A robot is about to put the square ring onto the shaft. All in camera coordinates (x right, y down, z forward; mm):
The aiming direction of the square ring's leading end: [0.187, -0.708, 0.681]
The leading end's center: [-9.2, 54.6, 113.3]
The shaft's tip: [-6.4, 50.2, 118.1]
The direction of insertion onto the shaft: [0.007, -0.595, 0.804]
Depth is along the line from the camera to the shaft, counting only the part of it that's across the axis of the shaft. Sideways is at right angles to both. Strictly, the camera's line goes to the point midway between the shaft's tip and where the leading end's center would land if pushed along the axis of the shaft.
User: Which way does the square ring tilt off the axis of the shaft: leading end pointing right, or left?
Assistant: right
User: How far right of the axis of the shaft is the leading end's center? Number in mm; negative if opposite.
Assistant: -3
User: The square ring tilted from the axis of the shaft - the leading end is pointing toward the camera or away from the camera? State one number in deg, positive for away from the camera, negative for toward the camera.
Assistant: -10
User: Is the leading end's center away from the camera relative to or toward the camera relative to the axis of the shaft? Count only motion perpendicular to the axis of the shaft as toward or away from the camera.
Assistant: away
